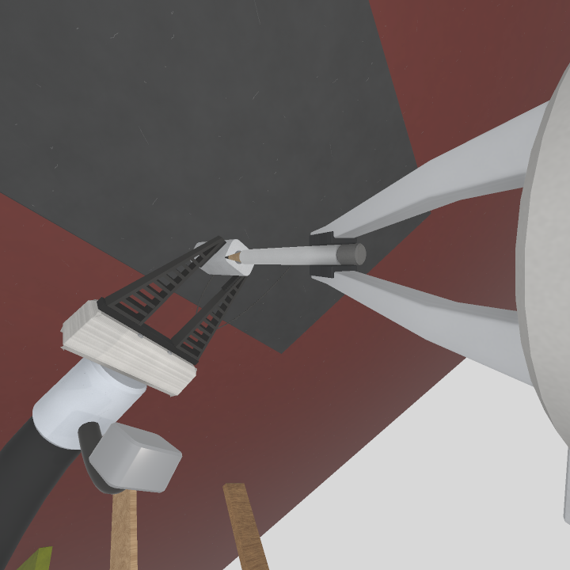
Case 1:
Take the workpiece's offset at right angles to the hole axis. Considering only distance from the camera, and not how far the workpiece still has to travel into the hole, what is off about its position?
It is too close to the camera
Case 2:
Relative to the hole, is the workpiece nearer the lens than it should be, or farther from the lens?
Nearer
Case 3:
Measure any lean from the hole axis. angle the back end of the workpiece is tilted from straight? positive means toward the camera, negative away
+3°
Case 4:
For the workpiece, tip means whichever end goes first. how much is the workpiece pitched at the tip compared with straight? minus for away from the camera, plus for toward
-3°
